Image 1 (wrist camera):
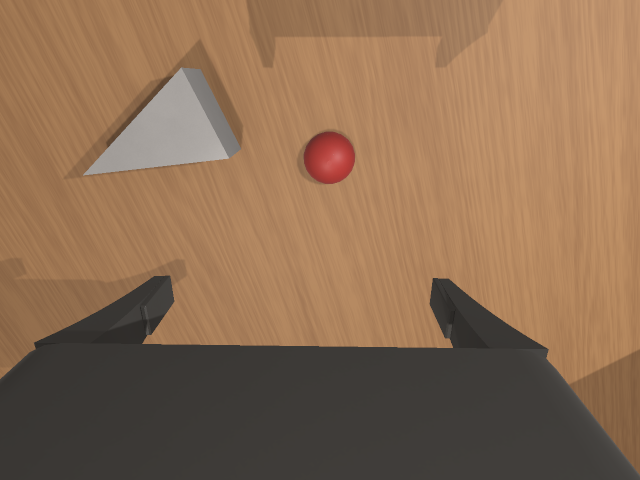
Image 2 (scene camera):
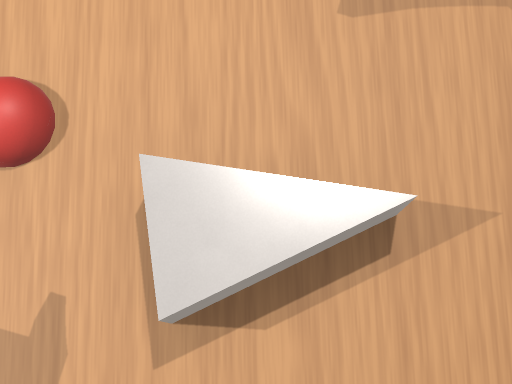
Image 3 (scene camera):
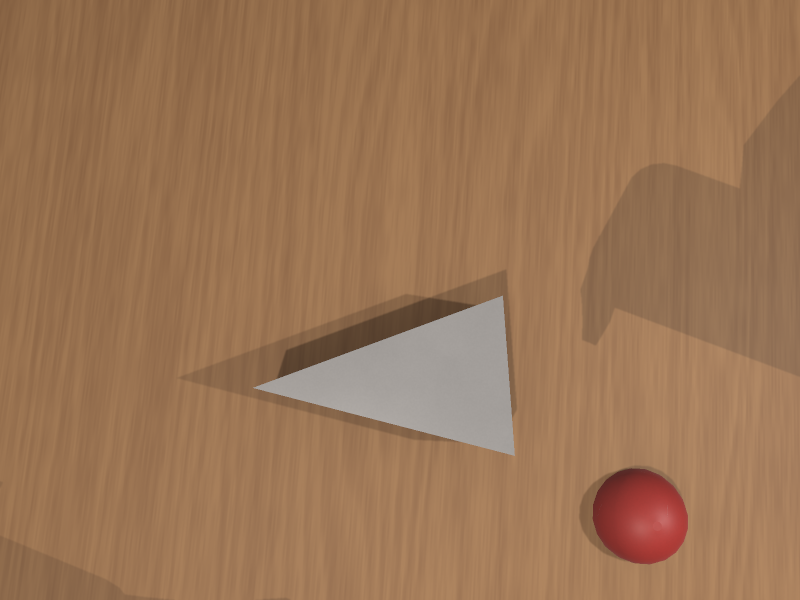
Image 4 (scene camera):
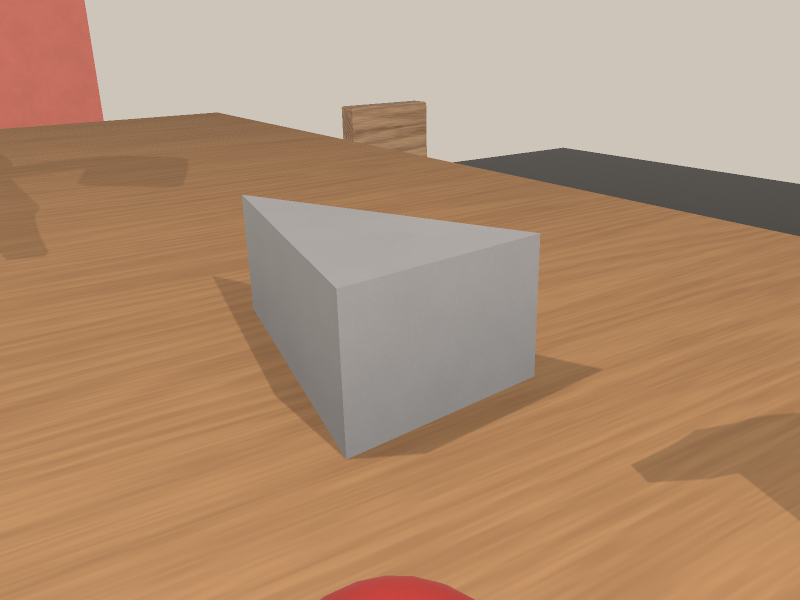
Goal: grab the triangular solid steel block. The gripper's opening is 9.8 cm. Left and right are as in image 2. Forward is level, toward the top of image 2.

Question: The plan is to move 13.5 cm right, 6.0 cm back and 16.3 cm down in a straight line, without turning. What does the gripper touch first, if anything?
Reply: The triangular solid steel block
